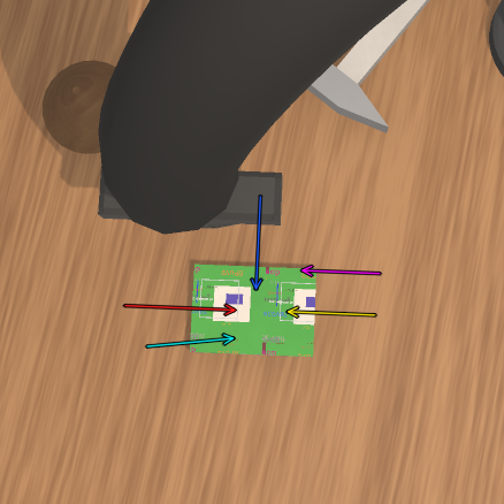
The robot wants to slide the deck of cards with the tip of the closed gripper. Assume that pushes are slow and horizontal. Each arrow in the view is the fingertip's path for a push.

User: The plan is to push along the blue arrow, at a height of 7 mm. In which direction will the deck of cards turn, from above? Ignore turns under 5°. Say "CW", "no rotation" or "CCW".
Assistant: no rotation
